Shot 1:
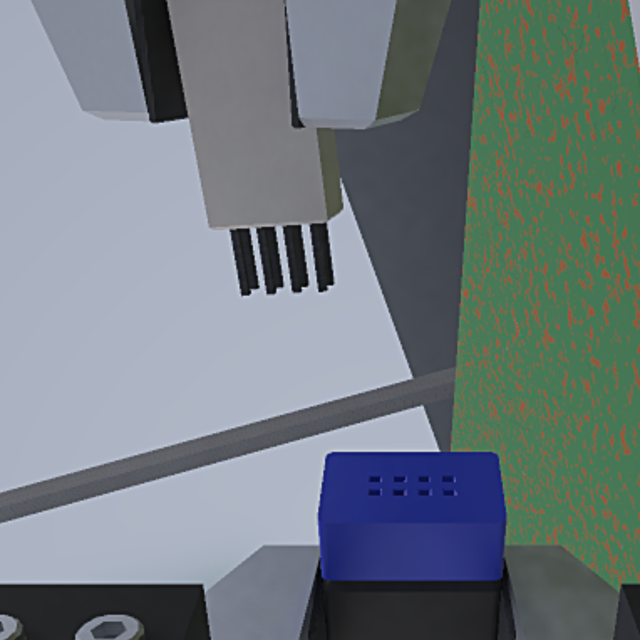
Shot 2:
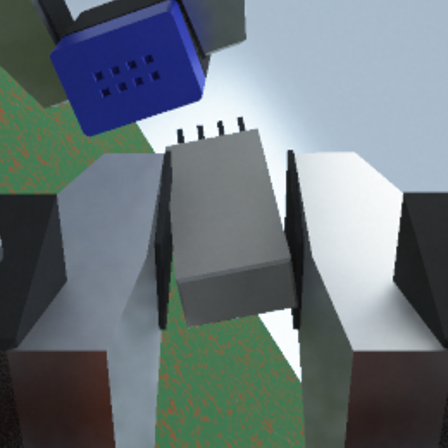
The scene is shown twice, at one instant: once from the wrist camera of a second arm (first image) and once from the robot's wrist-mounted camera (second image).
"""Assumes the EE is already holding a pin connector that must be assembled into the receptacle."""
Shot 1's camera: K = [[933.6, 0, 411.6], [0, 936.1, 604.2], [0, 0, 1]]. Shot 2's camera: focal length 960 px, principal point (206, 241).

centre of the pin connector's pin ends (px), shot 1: (288, 289)
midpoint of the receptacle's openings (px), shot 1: (412, 485)
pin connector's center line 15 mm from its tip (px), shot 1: (261, 113)
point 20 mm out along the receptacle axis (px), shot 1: (412, 294)
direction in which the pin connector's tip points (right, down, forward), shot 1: [0.09, 0.86, 0.51]
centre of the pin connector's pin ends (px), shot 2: (211, 134)
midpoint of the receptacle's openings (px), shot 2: (126, 76)
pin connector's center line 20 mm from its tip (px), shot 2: (226, 220)
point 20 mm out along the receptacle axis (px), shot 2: (104, 125)
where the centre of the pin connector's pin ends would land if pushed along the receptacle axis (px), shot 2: (219, 88)
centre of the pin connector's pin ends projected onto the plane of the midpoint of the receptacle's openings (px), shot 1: (302, 455)
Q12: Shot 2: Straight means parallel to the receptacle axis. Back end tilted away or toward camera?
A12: away
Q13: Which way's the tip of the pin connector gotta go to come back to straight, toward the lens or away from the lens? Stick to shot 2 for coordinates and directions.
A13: Away
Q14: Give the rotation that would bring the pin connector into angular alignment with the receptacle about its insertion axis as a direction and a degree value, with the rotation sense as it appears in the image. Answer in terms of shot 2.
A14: anticlockwise 9.6 deg
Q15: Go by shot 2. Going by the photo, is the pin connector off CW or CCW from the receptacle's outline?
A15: It's off 9.6° CW.
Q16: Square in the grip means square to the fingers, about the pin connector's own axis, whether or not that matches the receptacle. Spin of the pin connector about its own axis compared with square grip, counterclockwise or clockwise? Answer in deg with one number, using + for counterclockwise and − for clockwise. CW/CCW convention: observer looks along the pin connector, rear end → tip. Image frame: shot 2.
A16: 9.5
